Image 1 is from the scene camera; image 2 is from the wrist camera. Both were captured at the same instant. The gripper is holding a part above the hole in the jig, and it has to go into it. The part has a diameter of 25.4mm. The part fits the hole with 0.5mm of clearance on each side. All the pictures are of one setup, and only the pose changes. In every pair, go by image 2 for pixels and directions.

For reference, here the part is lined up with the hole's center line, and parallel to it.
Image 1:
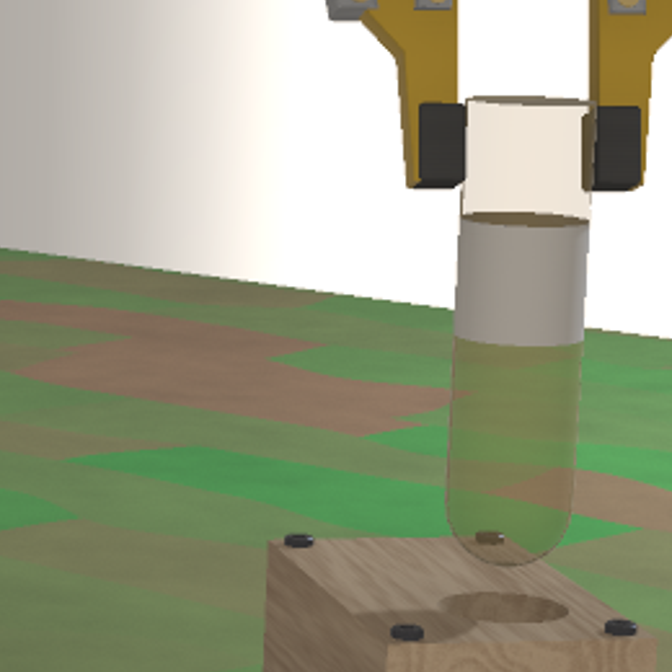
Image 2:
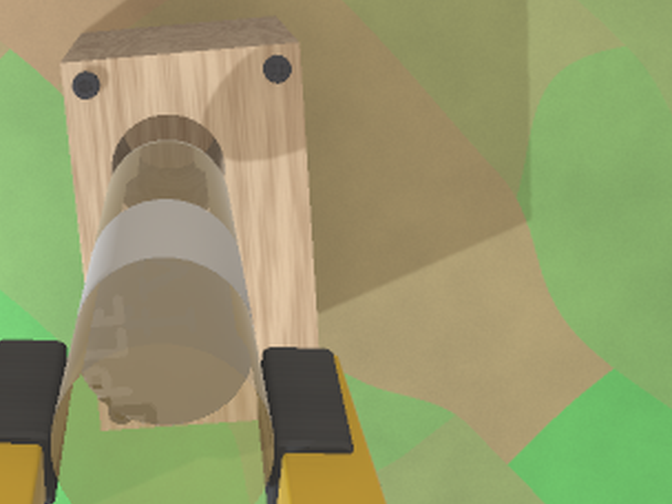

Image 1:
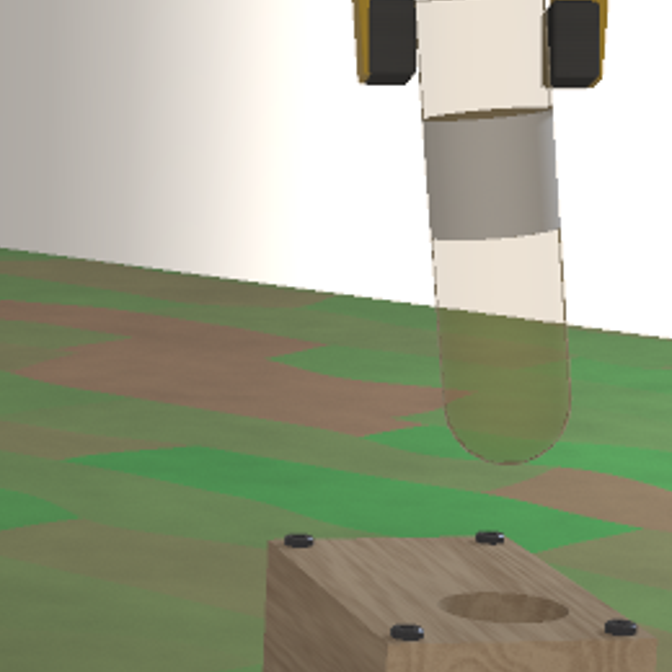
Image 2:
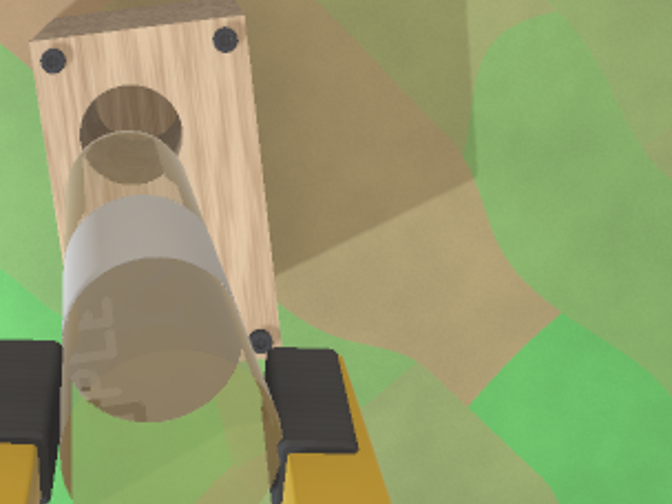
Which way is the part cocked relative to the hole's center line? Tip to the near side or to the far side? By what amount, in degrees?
Near side, 1°

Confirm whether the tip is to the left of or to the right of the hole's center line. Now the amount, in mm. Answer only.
Left, 0.1 mm

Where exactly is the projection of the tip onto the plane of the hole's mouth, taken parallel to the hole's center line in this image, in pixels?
(130, 135)

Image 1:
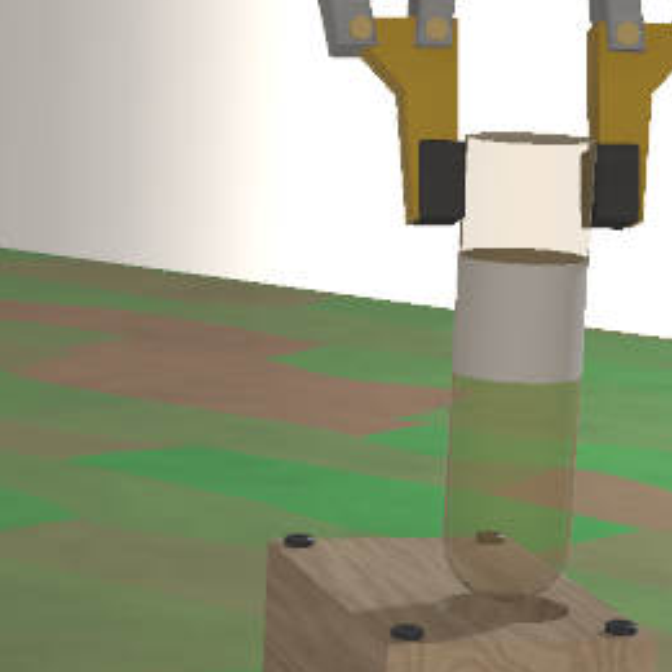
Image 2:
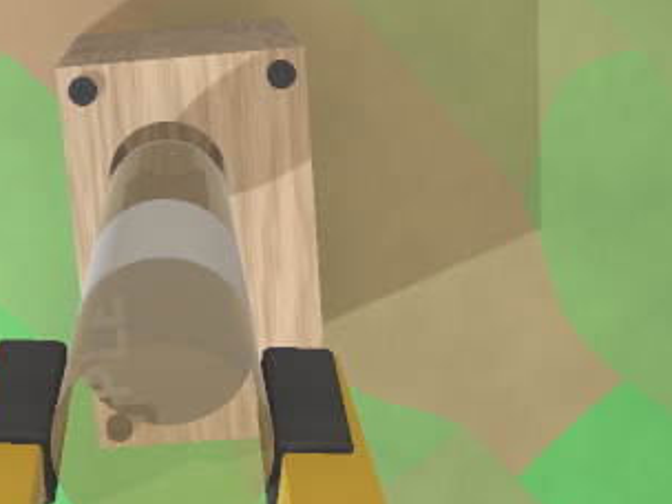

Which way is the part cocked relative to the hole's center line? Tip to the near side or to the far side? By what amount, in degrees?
0°

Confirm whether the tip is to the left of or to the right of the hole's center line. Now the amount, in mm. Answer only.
0.0 mm

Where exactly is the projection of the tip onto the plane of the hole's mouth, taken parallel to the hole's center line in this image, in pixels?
(167, 179)

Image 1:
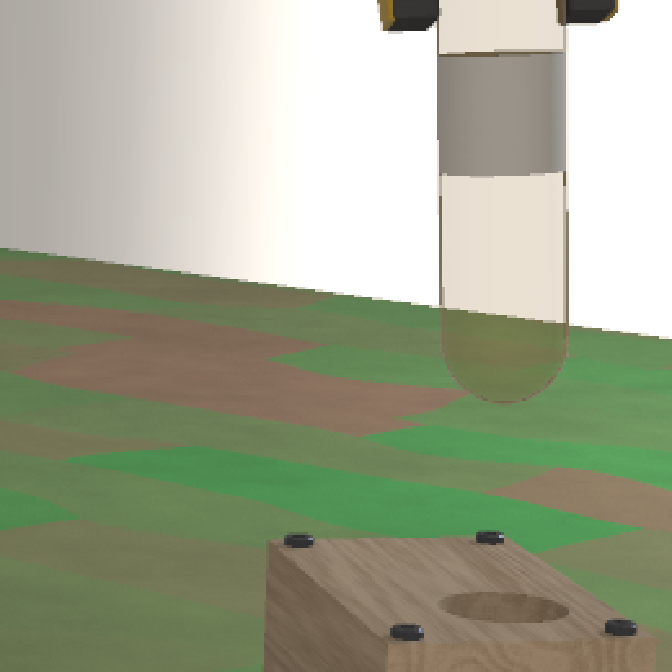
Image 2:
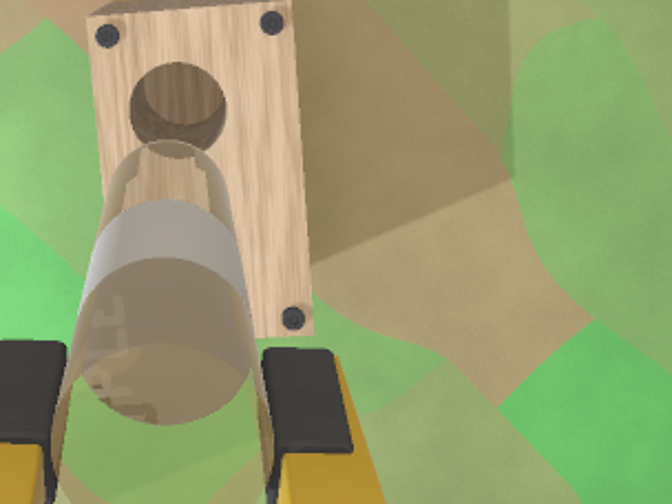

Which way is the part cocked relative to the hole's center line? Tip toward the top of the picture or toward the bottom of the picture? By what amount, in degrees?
Up, 2°

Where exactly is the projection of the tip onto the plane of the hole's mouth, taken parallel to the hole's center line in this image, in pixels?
(177, 138)

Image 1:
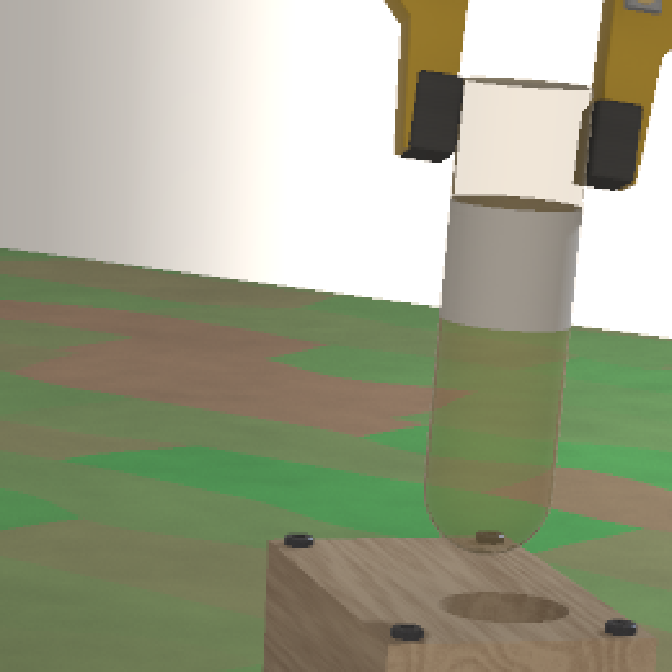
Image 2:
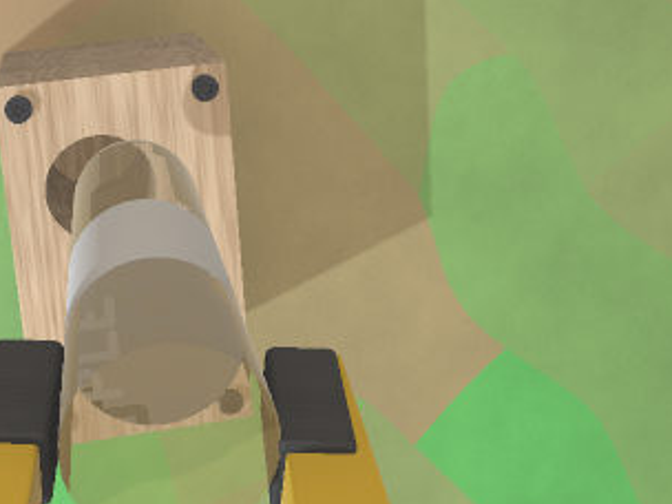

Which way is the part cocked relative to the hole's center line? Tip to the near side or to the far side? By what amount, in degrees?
Far side, 1°

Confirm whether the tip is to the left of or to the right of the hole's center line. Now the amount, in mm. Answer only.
Right, 7.3 mm

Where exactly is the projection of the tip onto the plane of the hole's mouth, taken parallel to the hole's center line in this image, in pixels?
(127, 164)

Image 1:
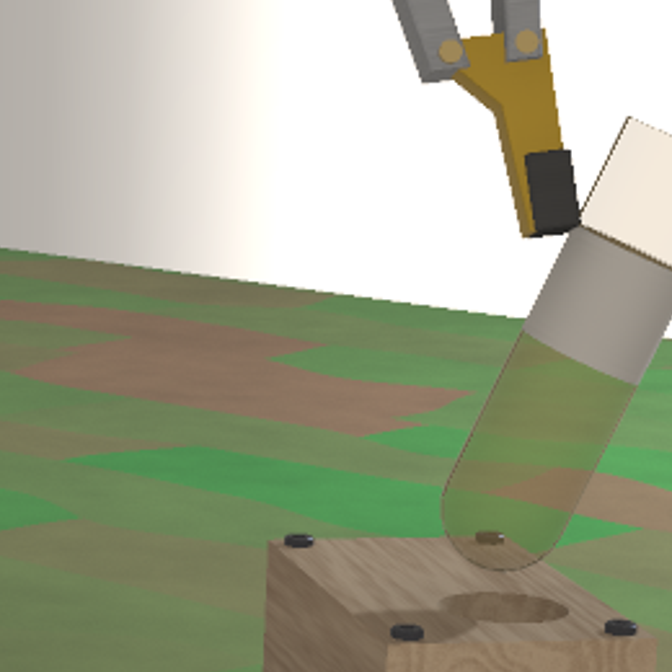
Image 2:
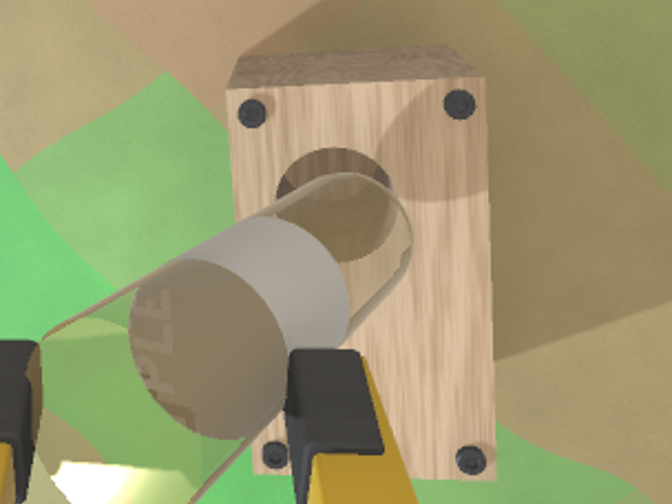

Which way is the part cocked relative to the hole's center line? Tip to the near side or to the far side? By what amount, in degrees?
Far side, 8°

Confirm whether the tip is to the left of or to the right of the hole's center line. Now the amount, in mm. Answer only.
Right, 5.8 mm

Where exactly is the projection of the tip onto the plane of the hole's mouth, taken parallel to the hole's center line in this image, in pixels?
(363, 207)
